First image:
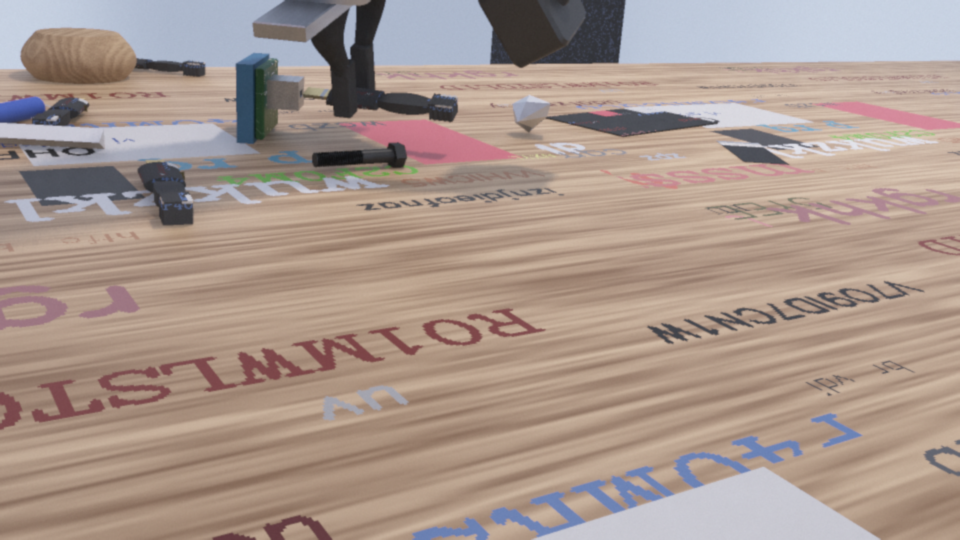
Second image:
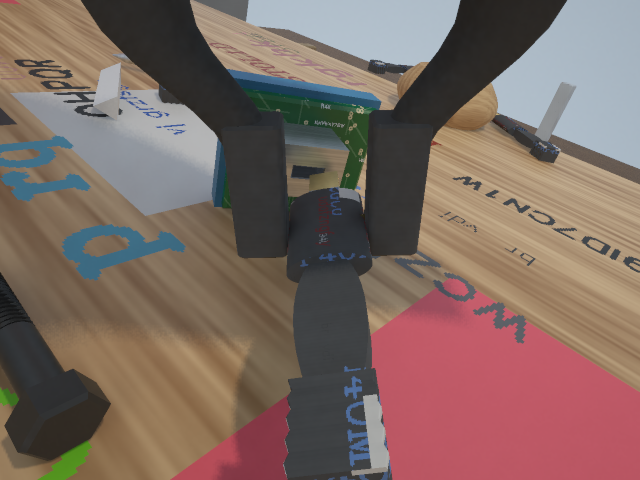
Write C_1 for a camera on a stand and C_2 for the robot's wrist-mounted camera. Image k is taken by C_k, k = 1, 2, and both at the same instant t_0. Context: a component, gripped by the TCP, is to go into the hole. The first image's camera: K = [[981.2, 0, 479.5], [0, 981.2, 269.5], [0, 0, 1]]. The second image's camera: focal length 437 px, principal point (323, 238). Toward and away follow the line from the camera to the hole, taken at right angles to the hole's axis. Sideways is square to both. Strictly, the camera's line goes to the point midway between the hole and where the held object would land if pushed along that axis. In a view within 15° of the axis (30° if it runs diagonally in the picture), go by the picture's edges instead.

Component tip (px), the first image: (305, 92)
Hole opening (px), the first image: (301, 93)
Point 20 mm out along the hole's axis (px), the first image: (346, 96)
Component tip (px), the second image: (323, 176)
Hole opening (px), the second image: (307, 172)
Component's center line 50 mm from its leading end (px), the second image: (333, 340)
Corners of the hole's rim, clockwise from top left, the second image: (293, 166), (324, 168), (321, 179), (291, 177)
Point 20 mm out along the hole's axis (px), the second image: (335, 220)
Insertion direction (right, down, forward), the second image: [-0.29, -0.56, 0.77]
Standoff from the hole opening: 1.4 mm
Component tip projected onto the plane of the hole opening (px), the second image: (322, 173)
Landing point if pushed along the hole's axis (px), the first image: (302, 92)
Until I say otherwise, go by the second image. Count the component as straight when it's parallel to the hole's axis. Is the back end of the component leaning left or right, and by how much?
Left, 12°
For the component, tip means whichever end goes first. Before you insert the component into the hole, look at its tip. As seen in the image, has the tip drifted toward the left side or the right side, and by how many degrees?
The right side, 12 degrees
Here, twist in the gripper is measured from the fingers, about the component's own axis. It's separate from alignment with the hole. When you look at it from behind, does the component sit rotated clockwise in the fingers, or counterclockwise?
counterclockwise
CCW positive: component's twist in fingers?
+9°
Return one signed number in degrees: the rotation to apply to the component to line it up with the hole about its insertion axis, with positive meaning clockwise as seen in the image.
22
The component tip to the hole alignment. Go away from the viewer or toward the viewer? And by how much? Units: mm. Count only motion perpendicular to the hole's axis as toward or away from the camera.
Toward, 2.1 mm
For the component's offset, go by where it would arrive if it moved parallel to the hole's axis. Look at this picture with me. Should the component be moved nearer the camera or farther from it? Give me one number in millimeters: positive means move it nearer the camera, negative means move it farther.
+2.1 mm
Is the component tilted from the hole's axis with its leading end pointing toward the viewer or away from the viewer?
Away
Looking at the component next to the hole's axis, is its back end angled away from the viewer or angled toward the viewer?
Toward
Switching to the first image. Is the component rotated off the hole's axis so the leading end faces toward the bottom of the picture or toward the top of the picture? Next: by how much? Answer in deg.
Up, 3 degrees
